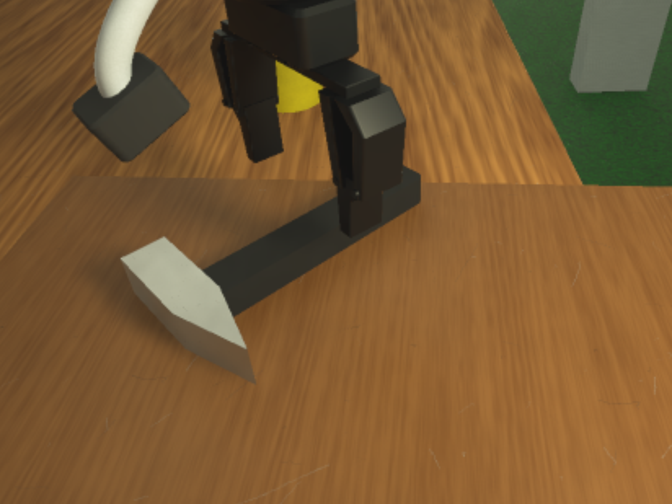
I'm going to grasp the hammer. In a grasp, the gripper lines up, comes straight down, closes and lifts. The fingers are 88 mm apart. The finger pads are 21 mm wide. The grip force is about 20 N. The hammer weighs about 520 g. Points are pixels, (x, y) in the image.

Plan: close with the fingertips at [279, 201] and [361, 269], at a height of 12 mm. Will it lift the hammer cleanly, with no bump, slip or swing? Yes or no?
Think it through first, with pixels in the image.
Way in: clear.
The fingers overlap it by 8 mm from their tips.
Width at the pads: 25 mm
Once gripped, the pads press on it about 5° from head-on.
Weight: about 520 g
Center of mass: [199, 294], 81 mm horizontally from the middle of where it's gripped
That's more twist than the pads can resist.
Answer: No
